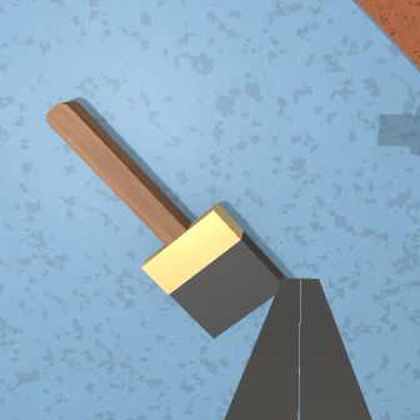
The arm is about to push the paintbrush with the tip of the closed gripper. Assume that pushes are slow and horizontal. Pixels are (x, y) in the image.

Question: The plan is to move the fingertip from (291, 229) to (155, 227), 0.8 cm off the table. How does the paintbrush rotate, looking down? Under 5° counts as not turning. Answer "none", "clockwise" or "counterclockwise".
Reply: counterclockwise
